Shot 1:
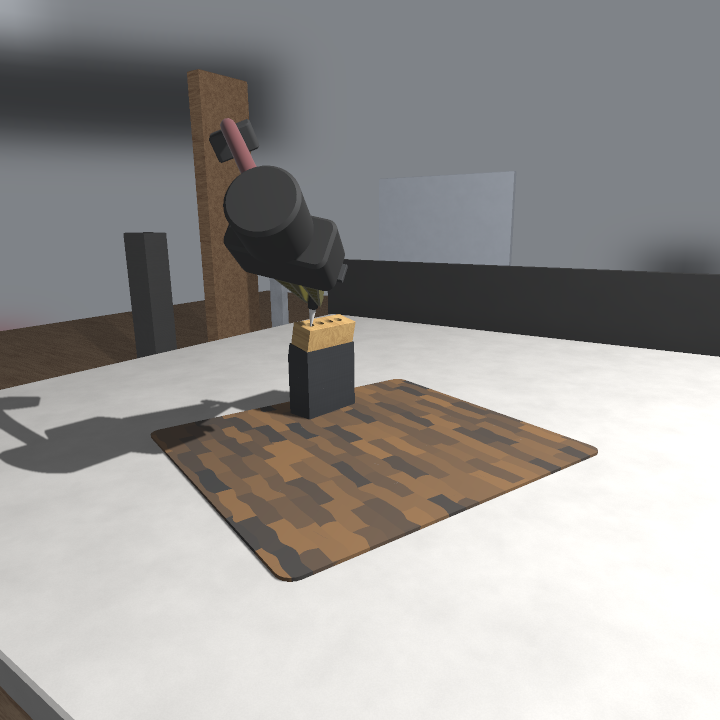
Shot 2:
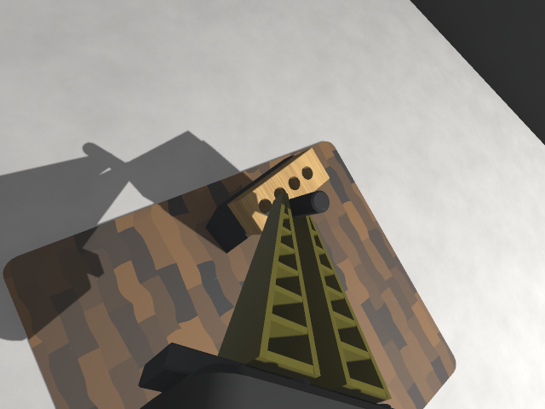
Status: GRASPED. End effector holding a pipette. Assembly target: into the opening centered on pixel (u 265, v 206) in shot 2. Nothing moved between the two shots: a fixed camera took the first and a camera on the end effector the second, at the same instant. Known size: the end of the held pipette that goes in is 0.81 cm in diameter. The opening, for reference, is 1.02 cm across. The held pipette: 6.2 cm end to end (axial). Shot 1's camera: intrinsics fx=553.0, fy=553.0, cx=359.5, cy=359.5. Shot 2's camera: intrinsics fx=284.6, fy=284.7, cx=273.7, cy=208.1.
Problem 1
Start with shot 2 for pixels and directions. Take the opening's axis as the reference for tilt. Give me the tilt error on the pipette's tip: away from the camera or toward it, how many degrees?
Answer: Away from the camera, 2°

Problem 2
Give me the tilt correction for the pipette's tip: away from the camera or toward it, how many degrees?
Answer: Toward the camera, 2°

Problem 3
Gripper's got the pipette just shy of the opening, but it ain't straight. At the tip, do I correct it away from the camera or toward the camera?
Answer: Toward

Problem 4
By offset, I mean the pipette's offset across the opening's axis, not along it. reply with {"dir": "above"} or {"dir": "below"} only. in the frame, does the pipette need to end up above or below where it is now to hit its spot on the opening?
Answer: {"dir": "above"}

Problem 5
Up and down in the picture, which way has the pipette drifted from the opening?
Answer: Down
